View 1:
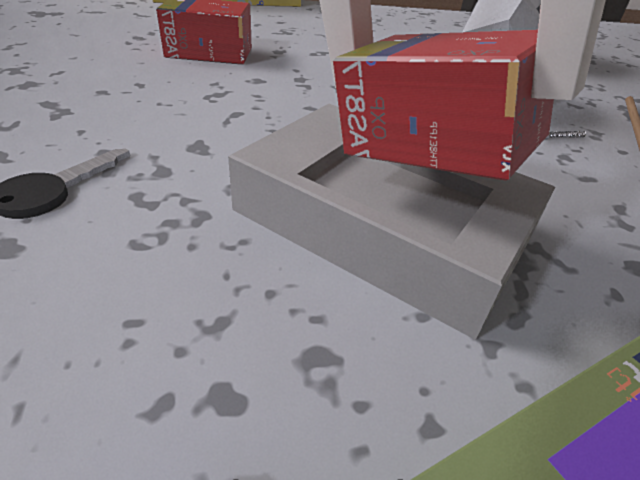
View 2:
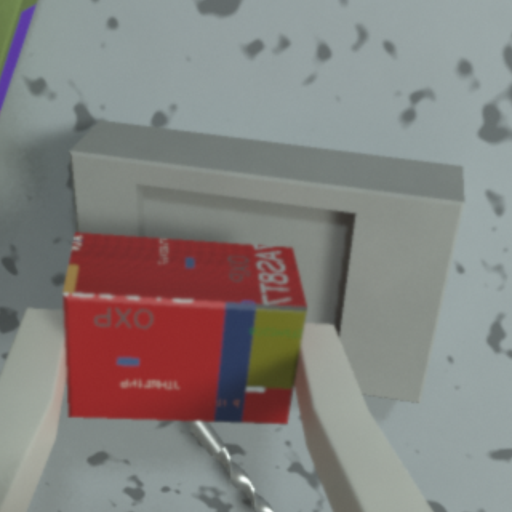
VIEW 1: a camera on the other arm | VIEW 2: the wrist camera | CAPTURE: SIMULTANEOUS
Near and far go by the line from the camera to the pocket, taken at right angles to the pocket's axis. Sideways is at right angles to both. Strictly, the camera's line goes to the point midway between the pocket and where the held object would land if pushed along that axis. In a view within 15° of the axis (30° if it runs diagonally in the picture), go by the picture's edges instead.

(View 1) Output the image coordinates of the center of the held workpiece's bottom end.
[443, 147]
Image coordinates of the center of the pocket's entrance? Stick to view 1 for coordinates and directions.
[396, 181]
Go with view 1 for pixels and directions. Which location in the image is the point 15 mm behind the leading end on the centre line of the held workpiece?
[443, 89]
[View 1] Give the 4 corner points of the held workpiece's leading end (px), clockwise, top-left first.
[348, 155], [399, 123], [544, 138], [505, 180]
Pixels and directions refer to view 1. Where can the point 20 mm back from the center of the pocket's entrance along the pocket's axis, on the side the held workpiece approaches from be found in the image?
[409, 117]
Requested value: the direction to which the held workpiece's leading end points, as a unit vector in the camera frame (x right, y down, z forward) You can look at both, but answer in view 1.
[0.13, 0.84, 0.53]
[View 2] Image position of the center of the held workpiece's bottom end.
[182, 298]
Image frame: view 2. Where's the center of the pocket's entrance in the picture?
[242, 265]
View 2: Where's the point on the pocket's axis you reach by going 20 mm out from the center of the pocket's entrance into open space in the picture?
[223, 310]
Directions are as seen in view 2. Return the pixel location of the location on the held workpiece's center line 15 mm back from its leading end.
[183, 336]
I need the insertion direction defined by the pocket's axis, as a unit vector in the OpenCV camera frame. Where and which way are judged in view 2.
[0.15, -0.61, 0.78]
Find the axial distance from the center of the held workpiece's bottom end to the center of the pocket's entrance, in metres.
0.0144
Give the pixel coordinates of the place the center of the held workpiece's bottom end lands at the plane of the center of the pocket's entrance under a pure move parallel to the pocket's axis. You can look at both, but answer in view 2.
[198, 267]
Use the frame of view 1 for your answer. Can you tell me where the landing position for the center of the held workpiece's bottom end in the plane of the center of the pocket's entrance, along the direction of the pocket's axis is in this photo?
[430, 191]
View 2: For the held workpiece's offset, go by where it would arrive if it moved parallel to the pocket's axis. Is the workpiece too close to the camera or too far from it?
Too far
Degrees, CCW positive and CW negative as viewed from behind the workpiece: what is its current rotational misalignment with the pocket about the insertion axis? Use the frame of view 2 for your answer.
-3.4°
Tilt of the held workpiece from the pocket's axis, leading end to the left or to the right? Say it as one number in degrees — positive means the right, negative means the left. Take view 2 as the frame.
-13.9
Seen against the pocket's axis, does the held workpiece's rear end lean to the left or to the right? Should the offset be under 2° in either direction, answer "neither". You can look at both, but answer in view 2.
Right
